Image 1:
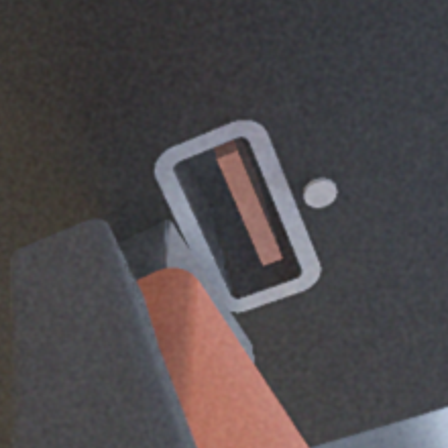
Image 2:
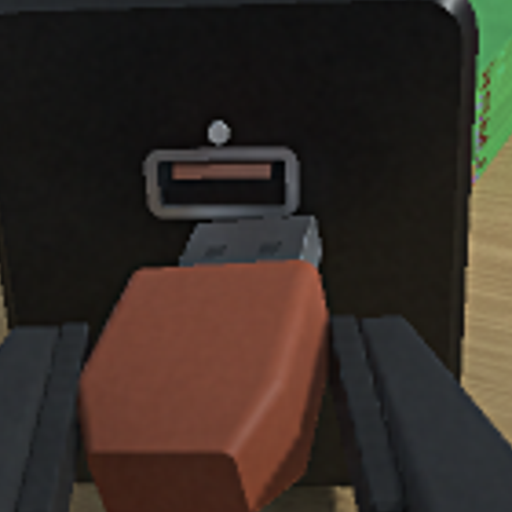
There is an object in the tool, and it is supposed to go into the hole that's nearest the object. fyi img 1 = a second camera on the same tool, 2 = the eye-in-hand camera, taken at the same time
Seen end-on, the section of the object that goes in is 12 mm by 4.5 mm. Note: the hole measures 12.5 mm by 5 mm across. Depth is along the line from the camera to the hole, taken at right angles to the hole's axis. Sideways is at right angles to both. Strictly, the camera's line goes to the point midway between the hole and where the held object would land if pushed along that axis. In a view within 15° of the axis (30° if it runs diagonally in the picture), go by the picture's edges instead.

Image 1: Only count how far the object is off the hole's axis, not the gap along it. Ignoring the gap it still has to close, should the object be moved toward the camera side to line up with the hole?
Yes
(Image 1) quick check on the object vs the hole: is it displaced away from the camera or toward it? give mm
away from the camera, 4.3 mm
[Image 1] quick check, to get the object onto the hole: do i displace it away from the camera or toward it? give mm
toward the camera, 4.3 mm
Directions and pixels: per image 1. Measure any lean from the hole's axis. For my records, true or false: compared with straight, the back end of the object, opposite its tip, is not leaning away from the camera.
True
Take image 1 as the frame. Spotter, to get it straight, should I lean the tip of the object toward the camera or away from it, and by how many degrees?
Toward the camera, 8°
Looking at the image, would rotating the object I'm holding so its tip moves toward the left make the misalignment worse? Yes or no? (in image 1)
No
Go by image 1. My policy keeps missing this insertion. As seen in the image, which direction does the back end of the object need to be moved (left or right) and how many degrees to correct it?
Right, 7 degrees
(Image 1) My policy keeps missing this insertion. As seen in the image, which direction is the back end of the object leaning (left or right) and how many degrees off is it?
Left, 7 degrees
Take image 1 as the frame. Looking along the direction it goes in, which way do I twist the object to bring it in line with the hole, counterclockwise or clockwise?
Twist it 9° clockwise.
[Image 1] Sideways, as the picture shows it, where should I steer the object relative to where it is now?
Further right
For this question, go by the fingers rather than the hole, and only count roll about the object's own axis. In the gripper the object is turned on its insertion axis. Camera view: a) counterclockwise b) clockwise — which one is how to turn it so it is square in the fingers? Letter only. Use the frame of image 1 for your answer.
b
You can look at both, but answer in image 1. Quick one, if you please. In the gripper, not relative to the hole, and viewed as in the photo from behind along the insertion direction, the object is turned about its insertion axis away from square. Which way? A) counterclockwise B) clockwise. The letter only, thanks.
A
